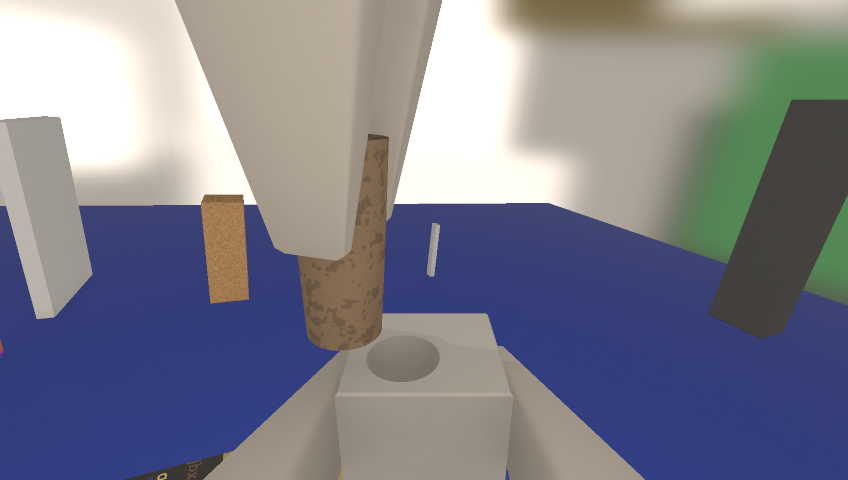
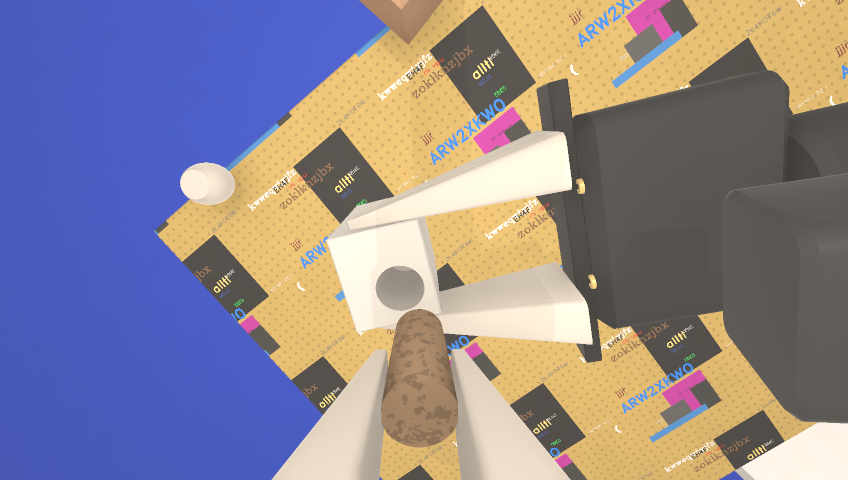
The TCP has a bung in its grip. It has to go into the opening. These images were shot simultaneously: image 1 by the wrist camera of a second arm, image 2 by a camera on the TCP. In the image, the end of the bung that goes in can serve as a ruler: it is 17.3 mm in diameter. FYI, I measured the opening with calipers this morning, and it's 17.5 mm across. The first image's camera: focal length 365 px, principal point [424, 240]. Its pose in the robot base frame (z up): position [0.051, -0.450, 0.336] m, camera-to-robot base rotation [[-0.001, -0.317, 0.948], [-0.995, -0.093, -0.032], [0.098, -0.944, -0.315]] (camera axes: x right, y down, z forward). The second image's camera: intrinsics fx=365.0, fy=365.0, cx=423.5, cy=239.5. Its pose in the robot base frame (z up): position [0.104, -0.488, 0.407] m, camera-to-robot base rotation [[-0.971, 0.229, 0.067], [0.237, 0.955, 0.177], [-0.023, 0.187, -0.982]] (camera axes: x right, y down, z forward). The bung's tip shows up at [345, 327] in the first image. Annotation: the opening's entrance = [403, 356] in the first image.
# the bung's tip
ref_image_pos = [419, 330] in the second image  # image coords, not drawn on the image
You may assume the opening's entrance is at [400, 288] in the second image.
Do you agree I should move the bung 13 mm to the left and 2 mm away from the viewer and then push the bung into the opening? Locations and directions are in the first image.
No. That move goes the wrong way. Swing the bung's rear end 2 degrees to the left, pivoting on its tip. Move the bung 13 mm to the right and 2 mm away from the viewer. Then push it straight in.
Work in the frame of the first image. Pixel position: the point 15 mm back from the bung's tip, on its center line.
[342, 264]
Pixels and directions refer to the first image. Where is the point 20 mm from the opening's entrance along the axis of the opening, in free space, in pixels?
[401, 280]
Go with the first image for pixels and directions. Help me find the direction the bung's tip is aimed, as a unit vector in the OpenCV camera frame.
[-0.04, 0.94, 0.34]
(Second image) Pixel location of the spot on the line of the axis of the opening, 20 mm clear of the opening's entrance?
[396, 315]
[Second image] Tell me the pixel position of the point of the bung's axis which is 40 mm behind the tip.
[419, 413]
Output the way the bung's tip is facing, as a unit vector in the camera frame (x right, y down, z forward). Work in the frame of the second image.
[-0.02, -0.24, 0.97]
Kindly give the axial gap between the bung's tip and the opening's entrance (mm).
10 mm
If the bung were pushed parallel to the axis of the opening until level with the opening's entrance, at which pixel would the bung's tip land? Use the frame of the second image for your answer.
[419, 316]
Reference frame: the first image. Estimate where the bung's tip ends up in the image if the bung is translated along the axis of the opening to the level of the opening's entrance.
[348, 367]
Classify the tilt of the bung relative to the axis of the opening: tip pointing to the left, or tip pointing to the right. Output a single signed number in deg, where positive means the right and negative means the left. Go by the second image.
0
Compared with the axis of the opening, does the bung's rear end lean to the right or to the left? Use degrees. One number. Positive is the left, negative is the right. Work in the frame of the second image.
0
